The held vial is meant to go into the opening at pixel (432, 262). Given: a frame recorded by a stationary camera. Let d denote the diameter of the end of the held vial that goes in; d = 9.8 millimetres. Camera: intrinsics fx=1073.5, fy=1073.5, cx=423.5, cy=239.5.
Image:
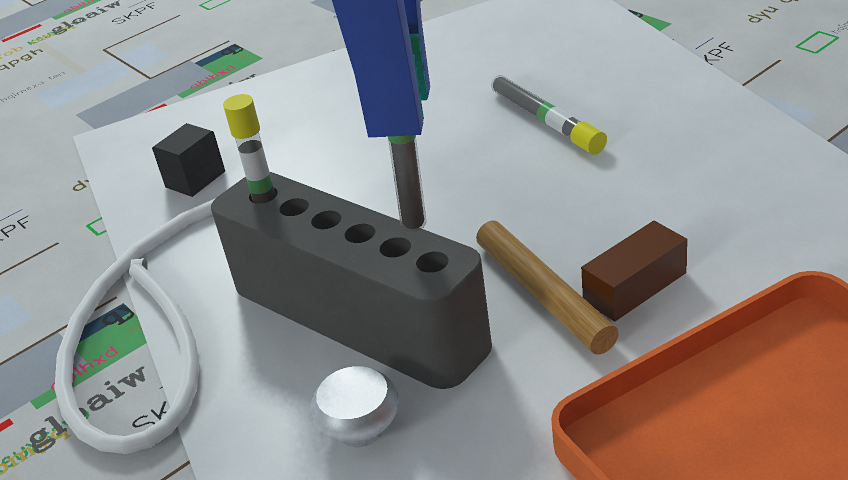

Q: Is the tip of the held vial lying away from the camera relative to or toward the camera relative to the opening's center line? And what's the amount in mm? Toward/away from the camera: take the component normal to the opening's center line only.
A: 11.0 mm away
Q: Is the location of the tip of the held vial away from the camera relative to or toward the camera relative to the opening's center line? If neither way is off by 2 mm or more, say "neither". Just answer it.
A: away
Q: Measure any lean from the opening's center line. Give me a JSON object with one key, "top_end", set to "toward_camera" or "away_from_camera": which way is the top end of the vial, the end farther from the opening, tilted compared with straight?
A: {"top_end": "toward_camera"}
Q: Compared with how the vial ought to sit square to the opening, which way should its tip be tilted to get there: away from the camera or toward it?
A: Toward it
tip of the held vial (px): (413, 224)
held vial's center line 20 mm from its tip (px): (407, 181)
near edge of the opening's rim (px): (434, 272)
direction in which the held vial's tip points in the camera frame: [0.10, 0.76, 0.65]
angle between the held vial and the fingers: 3°
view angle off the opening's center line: 51°
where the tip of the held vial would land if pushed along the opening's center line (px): (417, 245)
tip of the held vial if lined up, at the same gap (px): (428, 239)
